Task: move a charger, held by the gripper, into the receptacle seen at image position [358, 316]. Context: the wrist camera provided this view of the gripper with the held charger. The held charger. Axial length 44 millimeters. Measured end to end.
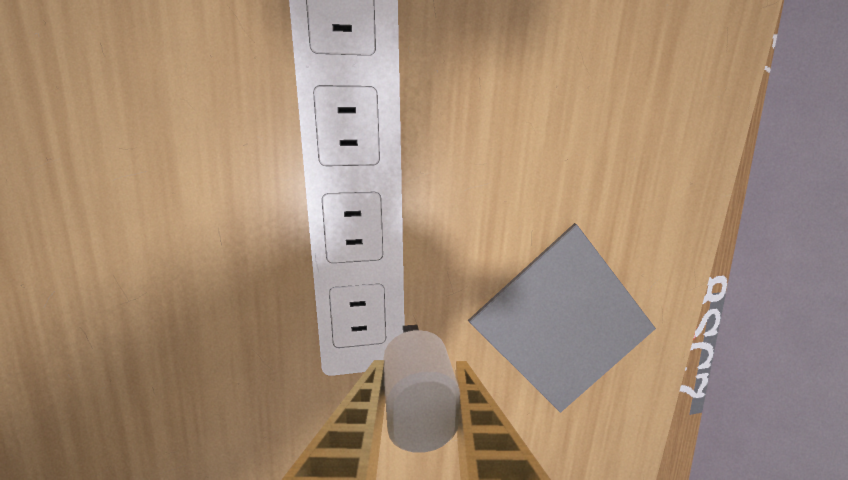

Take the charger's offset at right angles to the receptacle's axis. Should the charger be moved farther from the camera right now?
No

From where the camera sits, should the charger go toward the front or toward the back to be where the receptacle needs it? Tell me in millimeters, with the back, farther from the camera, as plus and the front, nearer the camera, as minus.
-4 mm

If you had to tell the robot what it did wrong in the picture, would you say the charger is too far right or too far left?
I'd say it's too far right.

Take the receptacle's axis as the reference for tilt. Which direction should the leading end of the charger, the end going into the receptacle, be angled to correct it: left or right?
left

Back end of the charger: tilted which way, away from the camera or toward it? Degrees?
Away from the camera, 3°

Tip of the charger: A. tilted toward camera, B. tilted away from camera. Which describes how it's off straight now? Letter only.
A

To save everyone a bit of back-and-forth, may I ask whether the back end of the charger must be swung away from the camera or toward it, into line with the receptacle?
Toward
